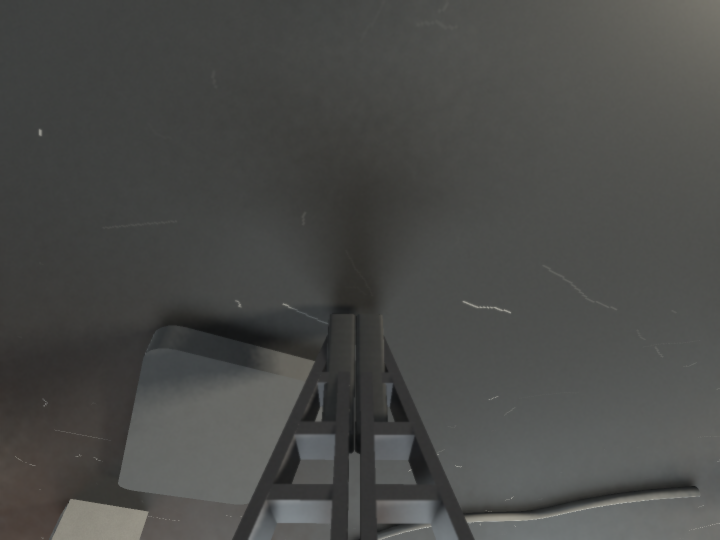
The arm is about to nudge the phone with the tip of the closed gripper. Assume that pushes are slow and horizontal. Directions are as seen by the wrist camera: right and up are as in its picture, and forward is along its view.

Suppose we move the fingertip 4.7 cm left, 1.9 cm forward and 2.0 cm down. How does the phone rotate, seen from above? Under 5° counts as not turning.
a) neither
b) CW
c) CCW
c
